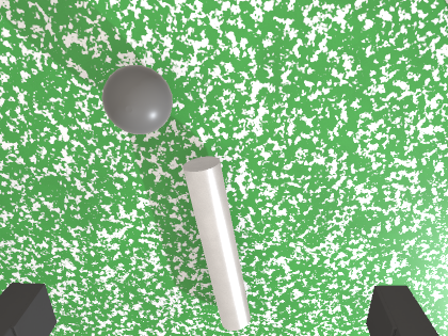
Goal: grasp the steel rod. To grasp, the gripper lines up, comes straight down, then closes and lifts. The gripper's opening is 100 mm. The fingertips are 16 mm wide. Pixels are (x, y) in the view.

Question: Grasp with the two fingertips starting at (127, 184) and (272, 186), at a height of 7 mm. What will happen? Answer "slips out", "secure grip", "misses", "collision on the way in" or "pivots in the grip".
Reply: pivots in the grip
